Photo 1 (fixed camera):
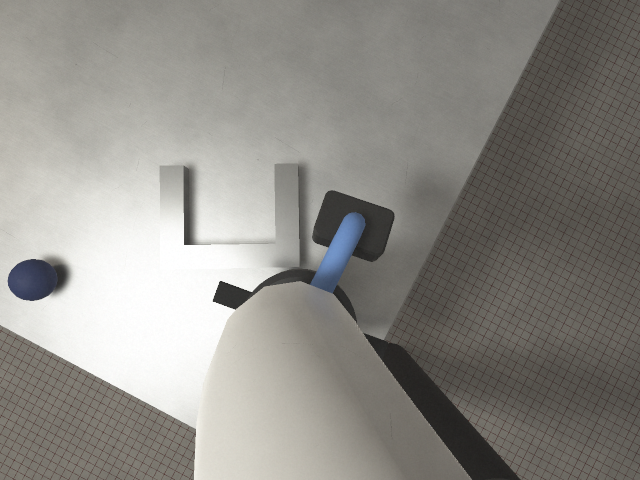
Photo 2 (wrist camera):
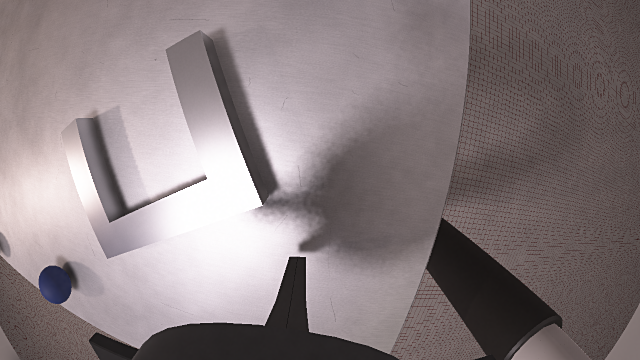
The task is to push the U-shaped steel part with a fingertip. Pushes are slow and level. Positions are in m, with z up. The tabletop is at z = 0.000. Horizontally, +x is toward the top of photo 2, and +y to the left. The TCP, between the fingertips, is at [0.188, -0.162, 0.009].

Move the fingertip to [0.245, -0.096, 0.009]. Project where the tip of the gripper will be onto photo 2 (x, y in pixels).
[180, 161]

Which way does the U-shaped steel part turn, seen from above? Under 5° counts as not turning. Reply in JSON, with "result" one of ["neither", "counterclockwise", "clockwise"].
{"result": "counterclockwise"}
